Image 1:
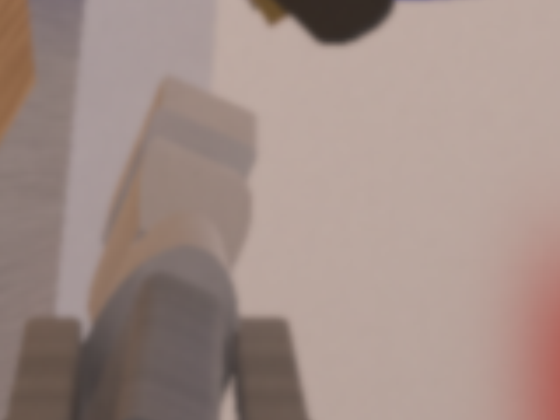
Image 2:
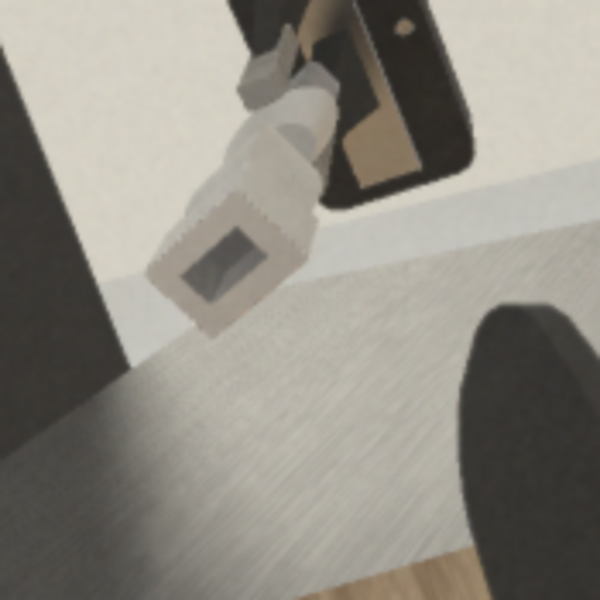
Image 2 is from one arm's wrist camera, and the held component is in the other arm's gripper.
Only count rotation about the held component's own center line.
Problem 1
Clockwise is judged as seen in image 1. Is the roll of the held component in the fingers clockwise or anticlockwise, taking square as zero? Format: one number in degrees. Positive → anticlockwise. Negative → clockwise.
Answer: -23
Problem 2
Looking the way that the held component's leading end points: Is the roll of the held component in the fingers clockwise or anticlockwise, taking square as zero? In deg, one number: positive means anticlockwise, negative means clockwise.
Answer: -23
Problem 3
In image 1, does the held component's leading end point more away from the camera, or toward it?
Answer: Away
